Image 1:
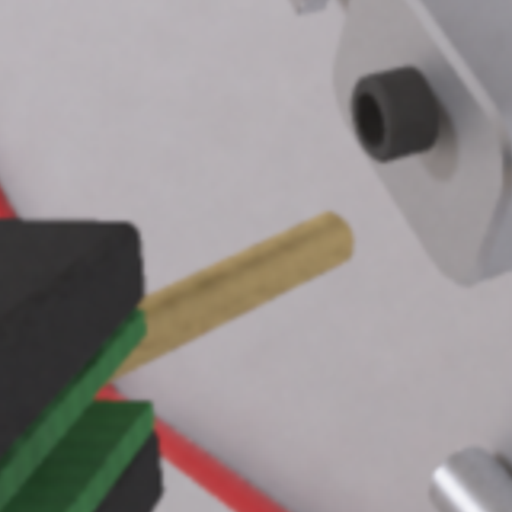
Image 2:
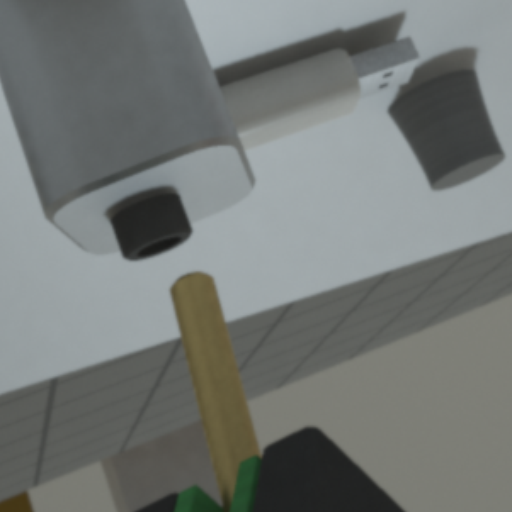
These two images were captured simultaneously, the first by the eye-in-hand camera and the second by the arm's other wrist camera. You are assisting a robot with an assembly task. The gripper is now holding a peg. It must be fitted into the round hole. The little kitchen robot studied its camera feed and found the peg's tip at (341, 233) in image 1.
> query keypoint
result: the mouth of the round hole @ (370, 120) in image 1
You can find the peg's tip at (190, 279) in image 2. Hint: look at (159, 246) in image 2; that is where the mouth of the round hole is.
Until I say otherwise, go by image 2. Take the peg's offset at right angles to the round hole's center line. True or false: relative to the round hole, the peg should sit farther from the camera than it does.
True
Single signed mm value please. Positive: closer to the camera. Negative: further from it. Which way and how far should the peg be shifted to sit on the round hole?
-9.6
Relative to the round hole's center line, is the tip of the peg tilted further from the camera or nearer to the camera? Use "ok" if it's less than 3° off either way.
Further
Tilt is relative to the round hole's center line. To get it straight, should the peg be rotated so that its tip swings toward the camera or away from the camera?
Toward the camera
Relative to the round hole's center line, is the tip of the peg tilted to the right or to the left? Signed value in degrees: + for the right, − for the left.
+5
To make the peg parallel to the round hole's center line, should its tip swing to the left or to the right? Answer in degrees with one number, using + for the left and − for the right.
+5
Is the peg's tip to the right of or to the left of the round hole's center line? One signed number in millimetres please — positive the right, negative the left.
+2.0
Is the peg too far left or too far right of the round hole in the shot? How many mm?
Right, 2.0 mm
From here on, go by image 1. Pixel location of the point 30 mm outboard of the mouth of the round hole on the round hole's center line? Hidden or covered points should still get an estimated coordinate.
(32, 206)
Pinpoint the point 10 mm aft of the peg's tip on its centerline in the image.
(246, 280)
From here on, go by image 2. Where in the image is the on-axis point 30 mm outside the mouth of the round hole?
(250, 498)
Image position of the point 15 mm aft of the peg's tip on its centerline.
(224, 410)
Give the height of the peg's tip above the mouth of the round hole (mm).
6.9
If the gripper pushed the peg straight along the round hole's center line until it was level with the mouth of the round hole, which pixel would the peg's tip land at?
(169, 221)
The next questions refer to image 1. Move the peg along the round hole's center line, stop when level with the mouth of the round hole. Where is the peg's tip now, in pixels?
(410, 212)
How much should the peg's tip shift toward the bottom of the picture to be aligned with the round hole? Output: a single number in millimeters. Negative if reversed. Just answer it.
-9.2
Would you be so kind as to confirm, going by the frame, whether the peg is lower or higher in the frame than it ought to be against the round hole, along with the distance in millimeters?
Lower, 9.2 mm
